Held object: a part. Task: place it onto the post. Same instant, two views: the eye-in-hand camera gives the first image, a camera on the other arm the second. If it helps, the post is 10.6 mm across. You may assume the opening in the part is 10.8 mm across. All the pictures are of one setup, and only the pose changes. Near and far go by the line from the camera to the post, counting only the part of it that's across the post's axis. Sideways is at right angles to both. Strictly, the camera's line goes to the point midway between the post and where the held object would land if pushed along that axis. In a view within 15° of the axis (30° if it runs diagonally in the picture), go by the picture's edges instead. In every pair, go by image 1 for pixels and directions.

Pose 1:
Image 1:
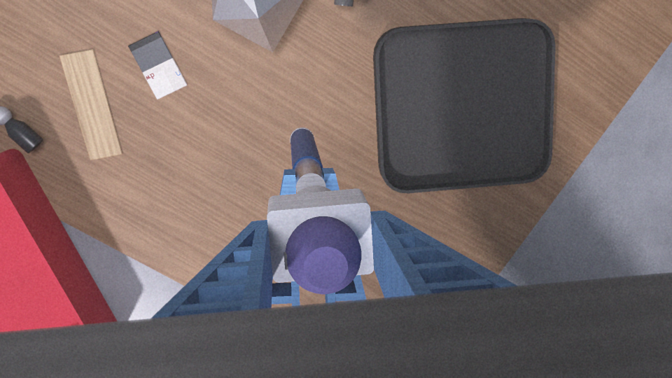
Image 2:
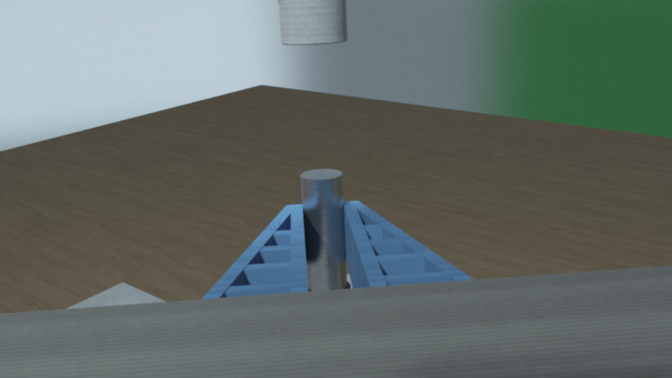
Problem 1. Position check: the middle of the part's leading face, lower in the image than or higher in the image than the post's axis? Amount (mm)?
0 mm
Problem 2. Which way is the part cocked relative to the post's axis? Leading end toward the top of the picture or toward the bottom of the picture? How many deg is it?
0 deg
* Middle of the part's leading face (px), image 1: [315, 210]
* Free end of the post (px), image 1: [311, 187]
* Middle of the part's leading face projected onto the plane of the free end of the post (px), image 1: [311, 187]
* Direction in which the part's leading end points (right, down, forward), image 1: [-0.08, -0.22, 0.97]

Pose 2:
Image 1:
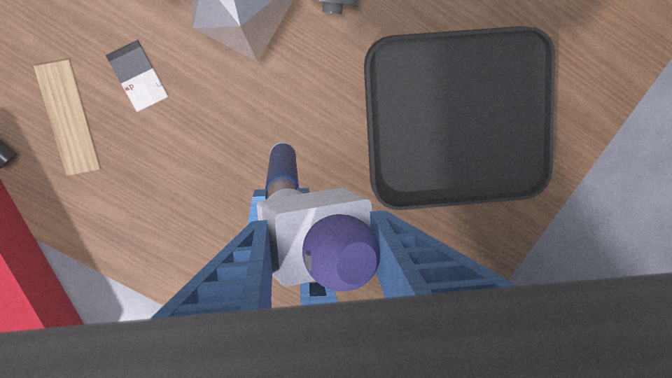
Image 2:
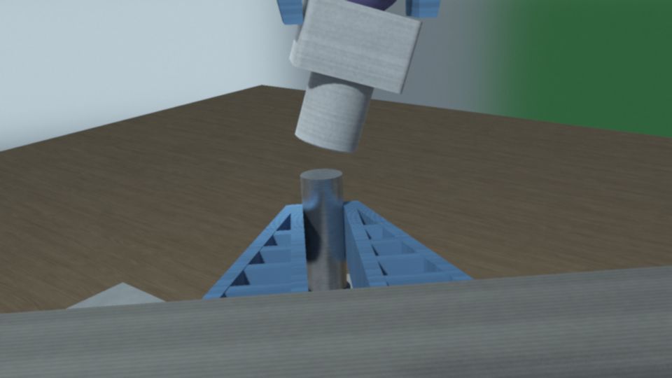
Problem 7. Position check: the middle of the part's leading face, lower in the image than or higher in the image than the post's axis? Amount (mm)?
Higher, 1 mm
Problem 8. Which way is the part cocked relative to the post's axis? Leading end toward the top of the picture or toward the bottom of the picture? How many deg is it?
0 deg
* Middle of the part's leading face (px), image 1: [286, 214]
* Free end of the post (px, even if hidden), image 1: [281, 211]
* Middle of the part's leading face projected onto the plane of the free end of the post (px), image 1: [286, 208]
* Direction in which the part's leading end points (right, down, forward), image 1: [-0.37, -0.18, 0.91]

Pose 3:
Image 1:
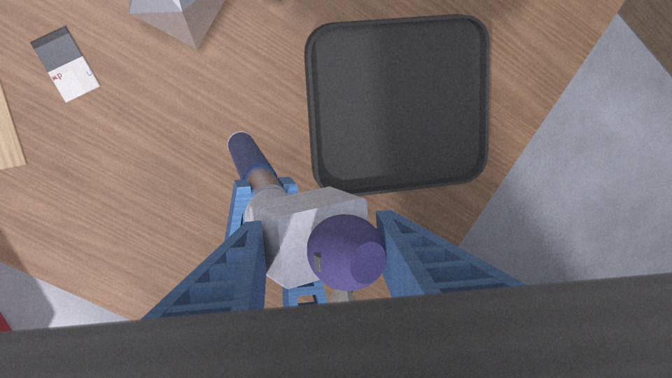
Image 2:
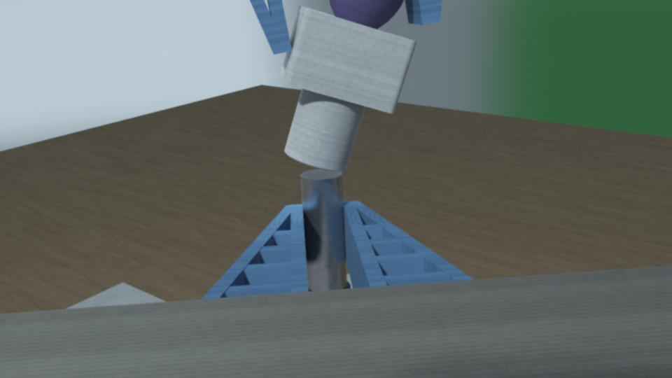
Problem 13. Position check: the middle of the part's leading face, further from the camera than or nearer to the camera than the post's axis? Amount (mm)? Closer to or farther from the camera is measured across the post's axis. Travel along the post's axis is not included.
Further, 2 mm
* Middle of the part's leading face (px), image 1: [268, 214]
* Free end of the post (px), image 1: [270, 201]
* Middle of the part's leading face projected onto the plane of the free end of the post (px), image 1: [266, 211]
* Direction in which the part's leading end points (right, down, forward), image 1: [-0.52, -0.18, 0.83]

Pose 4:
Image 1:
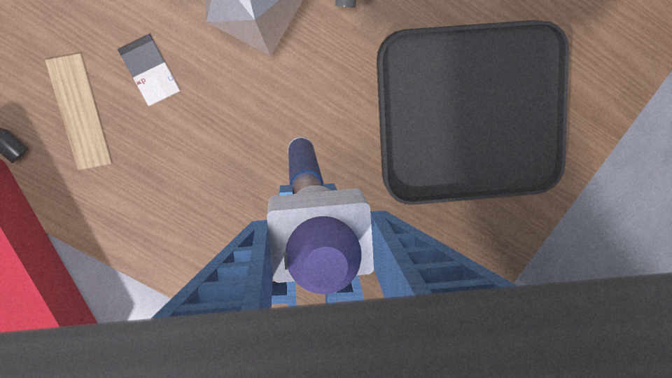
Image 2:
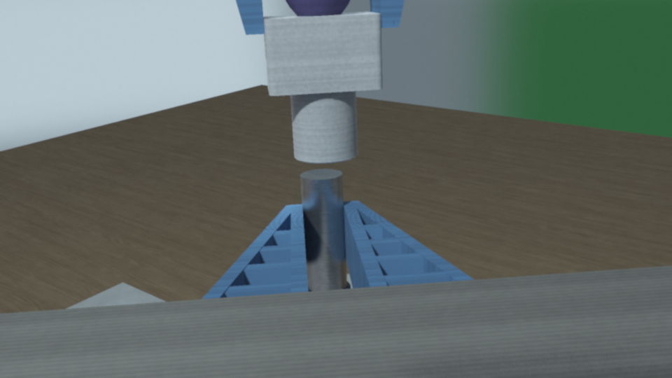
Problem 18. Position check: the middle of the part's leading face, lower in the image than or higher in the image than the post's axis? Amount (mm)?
0 mm
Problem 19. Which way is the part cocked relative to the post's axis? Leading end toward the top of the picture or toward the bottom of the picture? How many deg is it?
0 deg
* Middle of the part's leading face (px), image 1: [315, 210]
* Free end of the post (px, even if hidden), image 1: [309, 207]
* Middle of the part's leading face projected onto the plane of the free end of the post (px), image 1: [314, 206]
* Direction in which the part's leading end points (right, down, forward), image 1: [-0.08, -0.22, 0.97]

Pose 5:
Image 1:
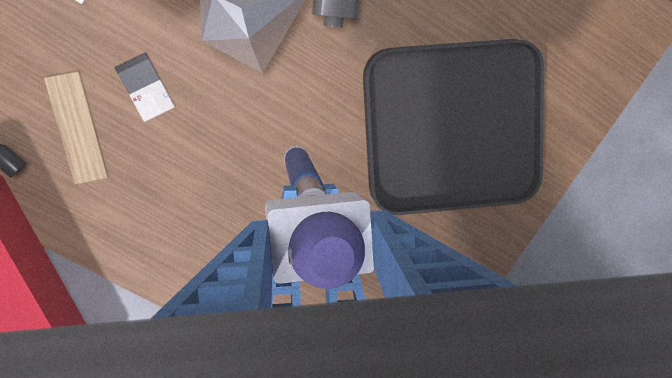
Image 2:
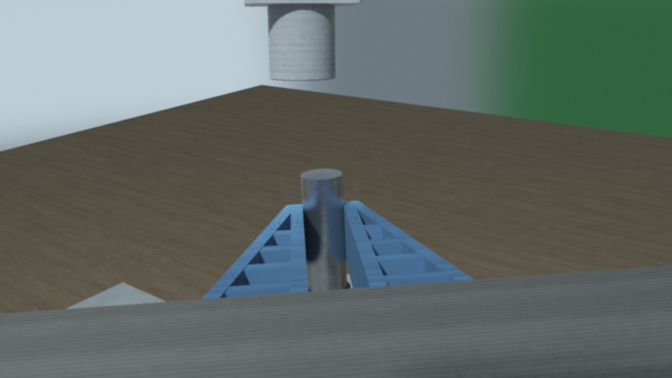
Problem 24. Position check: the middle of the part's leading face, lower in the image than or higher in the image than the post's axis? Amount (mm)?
0 mm
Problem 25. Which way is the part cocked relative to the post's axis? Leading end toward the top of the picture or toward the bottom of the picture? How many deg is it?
Down, 3 deg
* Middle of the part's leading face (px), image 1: [308, 219]
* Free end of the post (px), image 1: [313, 203]
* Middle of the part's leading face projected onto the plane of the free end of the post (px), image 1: [303, 204]
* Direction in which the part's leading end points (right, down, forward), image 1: [-0.14, -0.12, 0.98]

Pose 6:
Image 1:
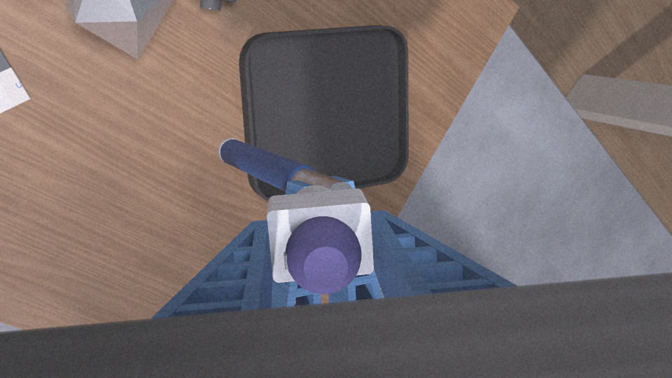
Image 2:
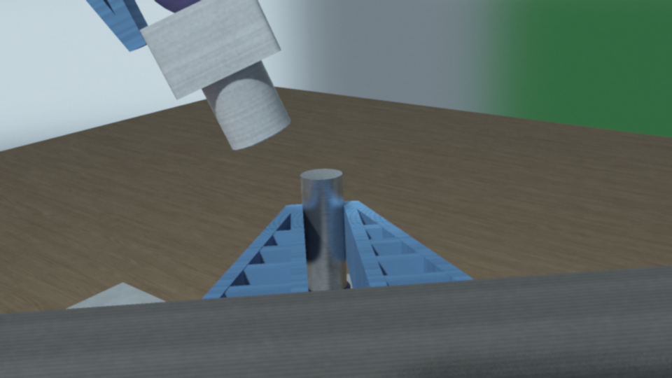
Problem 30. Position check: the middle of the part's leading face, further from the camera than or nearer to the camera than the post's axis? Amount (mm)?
Nearer, 12 mm
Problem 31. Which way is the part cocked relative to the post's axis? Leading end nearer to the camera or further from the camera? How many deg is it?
Further, 19 deg
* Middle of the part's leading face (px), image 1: [315, 210]
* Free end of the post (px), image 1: [340, 197]
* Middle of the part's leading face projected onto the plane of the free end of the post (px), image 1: [301, 203]
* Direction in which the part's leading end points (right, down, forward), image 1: [-0.08, -0.22, 0.97]
